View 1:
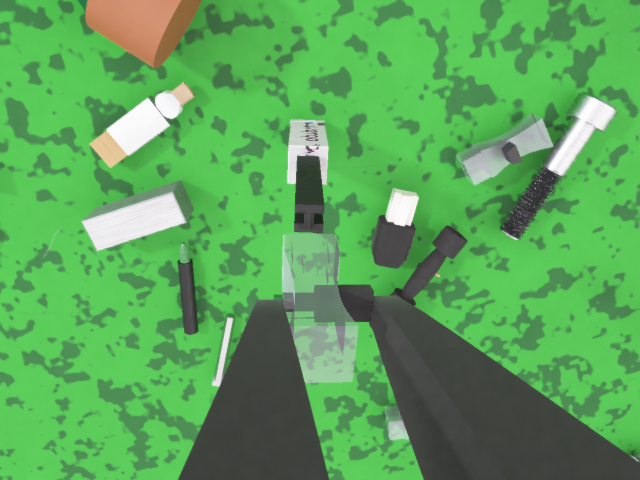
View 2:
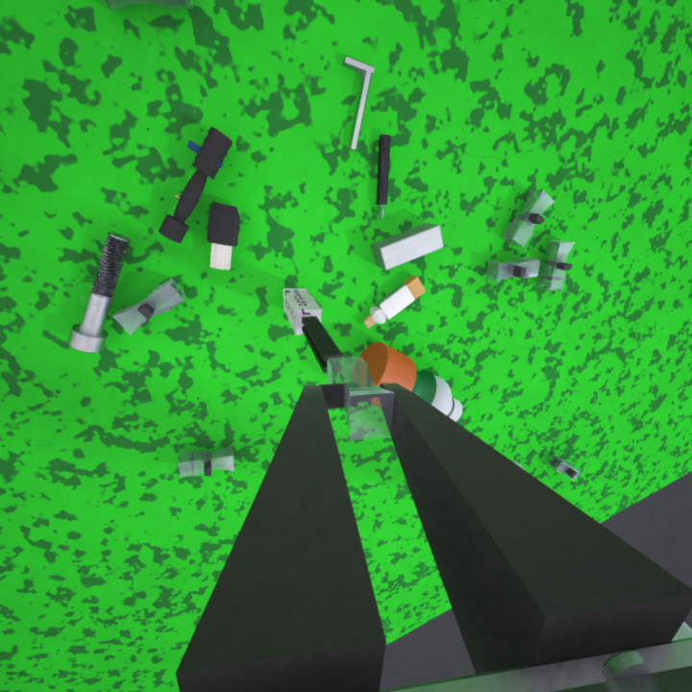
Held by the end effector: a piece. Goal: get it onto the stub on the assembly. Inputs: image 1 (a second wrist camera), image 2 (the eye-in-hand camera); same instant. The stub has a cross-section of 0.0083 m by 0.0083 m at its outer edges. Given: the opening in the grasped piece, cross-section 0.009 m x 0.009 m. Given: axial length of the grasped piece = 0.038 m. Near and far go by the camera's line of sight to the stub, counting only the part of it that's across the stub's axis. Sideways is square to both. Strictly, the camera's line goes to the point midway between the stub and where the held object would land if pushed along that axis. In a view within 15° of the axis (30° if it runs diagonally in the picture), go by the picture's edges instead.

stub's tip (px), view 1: [309, 221]
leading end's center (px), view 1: [308, 256]
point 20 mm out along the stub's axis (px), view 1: [309, 249]
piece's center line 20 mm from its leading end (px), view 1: [314, 301]
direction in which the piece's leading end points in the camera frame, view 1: [-0.08, -0.49, 0.87]
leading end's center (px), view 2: [344, 372]
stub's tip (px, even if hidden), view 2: [333, 365]
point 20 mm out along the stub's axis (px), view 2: [346, 387]
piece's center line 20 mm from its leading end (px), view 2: [356, 392]
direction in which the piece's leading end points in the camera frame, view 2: [-0.22, -0.27, 0.94]
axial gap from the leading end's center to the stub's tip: 15 mm
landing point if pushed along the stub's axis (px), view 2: [334, 357]
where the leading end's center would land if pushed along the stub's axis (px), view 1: [308, 233]

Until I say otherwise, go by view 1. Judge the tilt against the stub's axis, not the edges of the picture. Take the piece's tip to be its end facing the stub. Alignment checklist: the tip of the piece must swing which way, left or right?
right

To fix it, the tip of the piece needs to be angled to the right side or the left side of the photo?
It needs to be angled to the right side.

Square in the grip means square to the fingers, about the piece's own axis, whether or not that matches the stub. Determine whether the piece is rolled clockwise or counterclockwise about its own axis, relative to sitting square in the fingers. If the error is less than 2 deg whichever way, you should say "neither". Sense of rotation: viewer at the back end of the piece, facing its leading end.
neither

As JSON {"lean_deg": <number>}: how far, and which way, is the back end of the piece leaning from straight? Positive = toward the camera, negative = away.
{"lean_deg": -7}

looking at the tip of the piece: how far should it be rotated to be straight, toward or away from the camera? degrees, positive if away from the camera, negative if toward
+7°

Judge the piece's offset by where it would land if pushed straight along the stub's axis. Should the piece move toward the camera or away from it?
toward

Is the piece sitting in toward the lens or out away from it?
out

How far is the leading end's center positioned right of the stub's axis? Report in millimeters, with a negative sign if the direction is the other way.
0

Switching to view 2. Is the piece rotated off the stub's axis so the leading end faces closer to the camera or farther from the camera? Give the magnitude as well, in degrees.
7 deg farther

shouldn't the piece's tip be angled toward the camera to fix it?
yes
